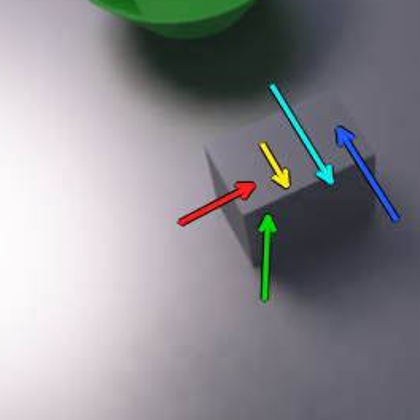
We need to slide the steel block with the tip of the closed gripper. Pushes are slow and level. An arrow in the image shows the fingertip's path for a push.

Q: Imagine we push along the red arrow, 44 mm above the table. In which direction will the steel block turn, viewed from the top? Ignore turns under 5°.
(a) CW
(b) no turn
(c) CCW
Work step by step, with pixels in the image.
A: The push goes from [181, 222] to [251, 185].
In the image, it goes mostly right.
The center of mass is at [293, 179]. Projected to the push's height, it's at [291, 164].
The push's line passes through the center of mass.
Pushing right, through the center of mass, slides it with almost no turn.
Answer: b
